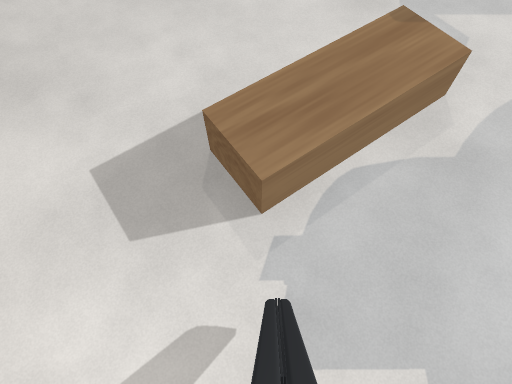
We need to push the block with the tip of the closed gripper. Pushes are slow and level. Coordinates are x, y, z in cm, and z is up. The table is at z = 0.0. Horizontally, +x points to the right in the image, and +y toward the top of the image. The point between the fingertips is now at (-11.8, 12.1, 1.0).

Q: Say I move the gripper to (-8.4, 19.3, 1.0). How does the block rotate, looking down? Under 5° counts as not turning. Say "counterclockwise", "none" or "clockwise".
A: none

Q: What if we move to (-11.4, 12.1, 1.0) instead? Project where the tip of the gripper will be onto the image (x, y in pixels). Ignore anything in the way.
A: (288, 305)

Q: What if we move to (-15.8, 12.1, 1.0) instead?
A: (141, 305)
